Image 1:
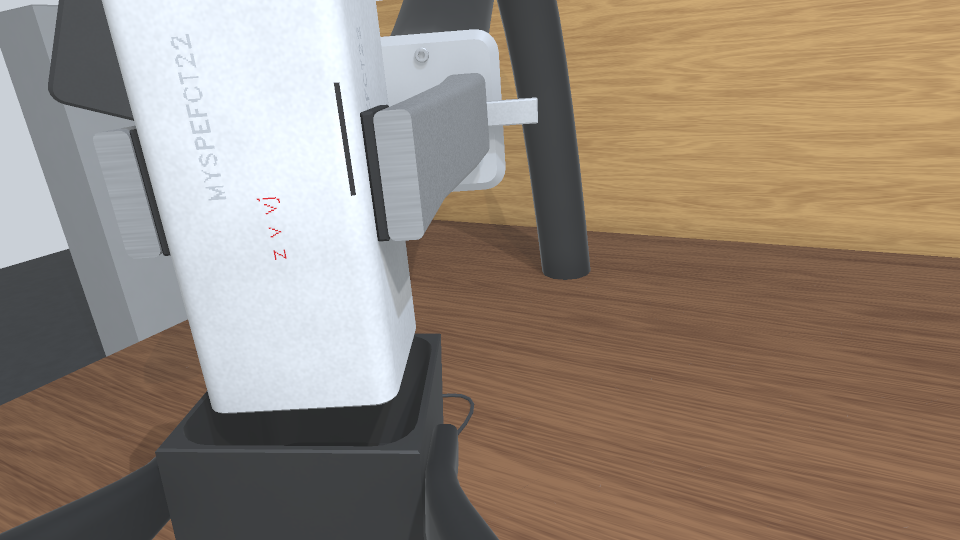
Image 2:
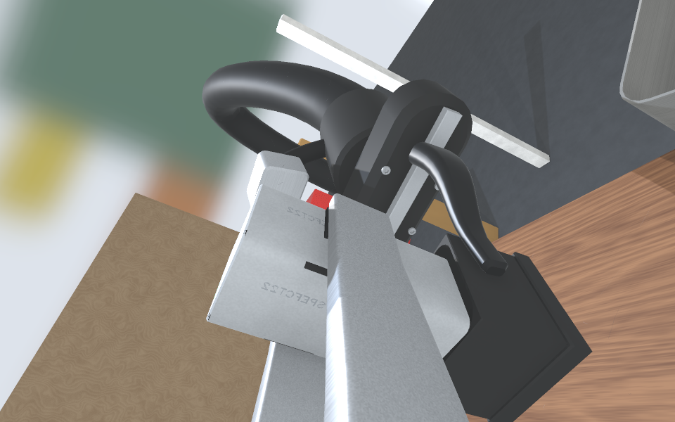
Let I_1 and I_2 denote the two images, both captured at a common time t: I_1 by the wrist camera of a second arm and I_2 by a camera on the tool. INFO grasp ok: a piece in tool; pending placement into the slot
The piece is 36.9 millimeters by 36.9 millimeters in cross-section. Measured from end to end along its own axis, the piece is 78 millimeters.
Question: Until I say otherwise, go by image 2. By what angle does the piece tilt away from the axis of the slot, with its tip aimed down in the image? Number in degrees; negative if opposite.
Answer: 3
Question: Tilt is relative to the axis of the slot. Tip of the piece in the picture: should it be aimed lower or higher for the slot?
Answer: higher
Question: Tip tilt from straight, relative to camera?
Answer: 3° away from the camera.
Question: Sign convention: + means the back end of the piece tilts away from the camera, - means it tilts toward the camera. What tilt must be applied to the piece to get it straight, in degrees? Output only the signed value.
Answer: +3
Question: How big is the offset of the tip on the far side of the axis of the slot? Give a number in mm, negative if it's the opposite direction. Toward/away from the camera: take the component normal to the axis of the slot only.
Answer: -4.1
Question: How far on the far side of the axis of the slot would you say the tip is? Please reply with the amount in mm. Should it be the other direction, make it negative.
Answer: -4.1
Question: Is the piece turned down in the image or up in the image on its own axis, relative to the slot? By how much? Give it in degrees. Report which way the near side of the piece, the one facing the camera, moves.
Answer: 0°
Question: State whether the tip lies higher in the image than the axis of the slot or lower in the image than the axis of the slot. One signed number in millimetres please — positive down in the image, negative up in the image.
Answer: 2.8
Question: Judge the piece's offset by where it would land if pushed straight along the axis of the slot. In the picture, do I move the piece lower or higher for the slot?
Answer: Move it higher in the picture.
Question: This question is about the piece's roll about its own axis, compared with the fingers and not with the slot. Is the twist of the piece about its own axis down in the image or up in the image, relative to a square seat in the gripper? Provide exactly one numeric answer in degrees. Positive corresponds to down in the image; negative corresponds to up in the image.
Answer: 0
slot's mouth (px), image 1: (322, 381)
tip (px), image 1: (325, 363)
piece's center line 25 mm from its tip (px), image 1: (305, 256)
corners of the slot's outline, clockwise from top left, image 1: (259, 334), (434, 335), (412, 446), (167, 444)
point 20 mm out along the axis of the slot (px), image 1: (313, 294)
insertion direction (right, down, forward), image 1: [0.00, 0.94, 0.34]
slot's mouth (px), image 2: (430, 311)
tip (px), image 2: (430, 319)
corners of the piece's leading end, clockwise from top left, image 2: (445, 257), (472, 327), (413, 388), (400, 313)
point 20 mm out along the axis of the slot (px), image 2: (384, 298)
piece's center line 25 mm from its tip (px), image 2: (373, 298)
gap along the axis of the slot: 1.5 mm
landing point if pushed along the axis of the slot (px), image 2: (433, 320)
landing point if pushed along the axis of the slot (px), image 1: (326, 369)
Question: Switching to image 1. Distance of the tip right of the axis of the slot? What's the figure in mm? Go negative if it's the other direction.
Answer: 1.0
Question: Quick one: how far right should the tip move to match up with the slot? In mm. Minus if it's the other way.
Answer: -1.0
